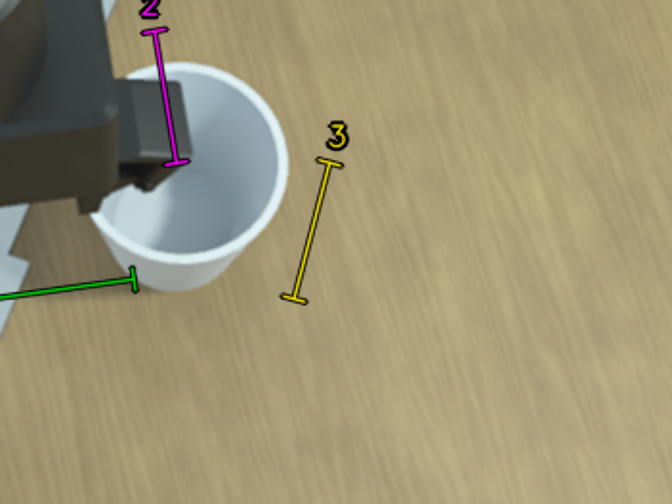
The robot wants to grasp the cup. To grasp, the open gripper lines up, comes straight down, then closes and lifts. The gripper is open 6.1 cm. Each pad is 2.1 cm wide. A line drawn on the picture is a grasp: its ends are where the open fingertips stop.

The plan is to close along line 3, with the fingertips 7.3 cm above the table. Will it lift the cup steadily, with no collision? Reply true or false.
false
